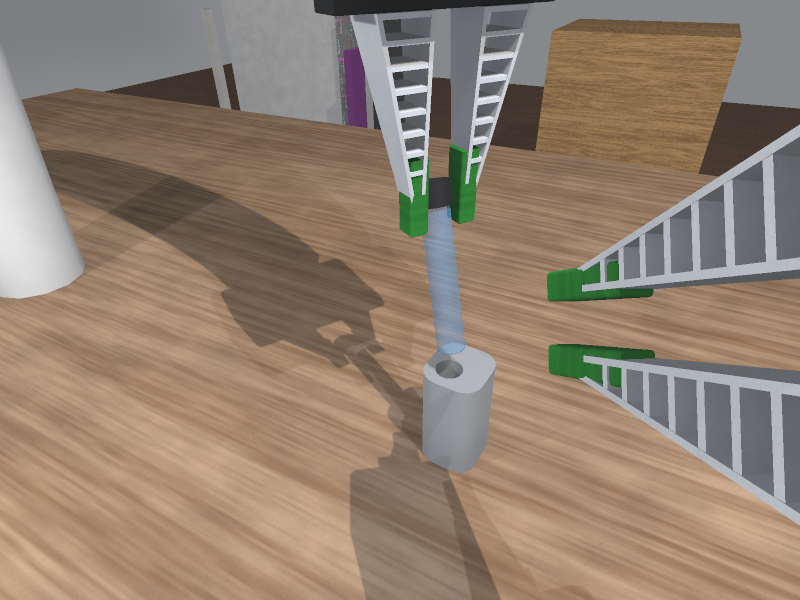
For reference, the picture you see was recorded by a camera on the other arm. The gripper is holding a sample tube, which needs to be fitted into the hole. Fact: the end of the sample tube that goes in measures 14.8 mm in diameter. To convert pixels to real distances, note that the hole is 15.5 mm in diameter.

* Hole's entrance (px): (449, 369)
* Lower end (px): (451, 349)
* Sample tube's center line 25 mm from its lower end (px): (446, 306)
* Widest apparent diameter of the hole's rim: 28 px
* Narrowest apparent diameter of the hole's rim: 19 px
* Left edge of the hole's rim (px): (435, 368)
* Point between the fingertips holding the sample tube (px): (437, 224)
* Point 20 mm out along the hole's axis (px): (450, 340)
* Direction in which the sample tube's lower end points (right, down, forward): [0.14, 0.93, 0.34]
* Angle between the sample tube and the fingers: 16°
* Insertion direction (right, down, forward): [0.02, 0.83, 0.56]
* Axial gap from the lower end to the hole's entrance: 15.1 mm
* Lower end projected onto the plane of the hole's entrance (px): (450, 370)
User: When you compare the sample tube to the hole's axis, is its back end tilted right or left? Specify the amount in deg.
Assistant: 9° left
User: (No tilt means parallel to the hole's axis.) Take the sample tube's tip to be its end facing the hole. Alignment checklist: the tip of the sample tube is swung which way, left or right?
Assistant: right
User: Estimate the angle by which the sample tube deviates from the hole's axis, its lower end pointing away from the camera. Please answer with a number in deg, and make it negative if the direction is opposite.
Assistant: -13
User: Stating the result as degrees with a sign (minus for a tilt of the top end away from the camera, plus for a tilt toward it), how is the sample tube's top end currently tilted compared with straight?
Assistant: -13°
